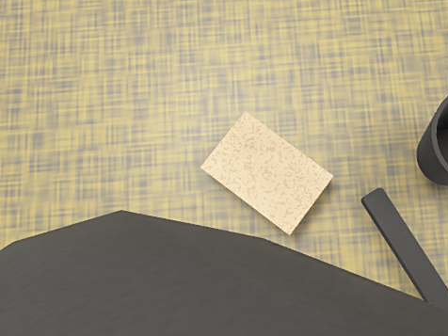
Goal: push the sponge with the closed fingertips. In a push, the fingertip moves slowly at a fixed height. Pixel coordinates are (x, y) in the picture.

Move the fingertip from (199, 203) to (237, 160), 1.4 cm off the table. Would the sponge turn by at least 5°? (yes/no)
yes
